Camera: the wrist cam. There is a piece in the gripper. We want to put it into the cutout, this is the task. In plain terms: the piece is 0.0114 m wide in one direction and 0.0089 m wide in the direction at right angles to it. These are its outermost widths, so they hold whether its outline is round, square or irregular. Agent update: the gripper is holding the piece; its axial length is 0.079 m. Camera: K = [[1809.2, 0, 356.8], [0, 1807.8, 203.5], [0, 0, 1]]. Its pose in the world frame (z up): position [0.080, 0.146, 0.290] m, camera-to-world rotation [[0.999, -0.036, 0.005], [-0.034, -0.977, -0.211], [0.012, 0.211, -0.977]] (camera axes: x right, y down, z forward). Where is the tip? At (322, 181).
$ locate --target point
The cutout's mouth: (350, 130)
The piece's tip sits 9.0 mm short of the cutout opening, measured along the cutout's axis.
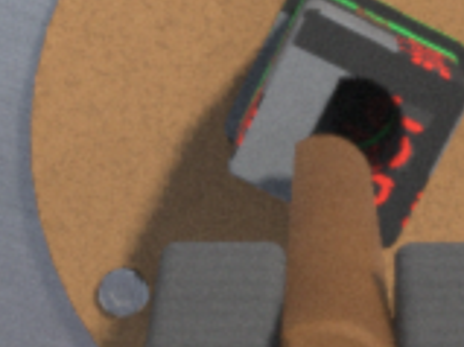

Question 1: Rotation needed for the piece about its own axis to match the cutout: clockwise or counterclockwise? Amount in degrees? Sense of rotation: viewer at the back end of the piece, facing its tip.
clockwise, 27 degrees

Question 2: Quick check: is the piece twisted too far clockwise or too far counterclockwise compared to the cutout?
counterclockwise

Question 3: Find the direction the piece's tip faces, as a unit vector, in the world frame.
[-0.01, 0.01, -1.00]

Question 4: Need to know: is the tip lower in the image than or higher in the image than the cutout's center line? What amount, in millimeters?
lower, 4 mm

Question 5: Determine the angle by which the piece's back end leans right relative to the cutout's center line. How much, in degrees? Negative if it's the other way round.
1

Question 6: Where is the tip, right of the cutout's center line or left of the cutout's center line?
left

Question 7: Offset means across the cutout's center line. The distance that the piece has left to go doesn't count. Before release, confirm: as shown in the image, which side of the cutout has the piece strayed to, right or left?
Left

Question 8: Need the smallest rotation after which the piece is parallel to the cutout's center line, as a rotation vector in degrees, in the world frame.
[0, -1, 0]

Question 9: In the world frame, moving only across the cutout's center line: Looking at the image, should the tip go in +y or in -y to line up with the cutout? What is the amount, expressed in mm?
+y, 4 mm
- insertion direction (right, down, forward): [-0.01, -0.21, 0.98]
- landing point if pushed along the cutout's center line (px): (323, 167)
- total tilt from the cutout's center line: 1 degree
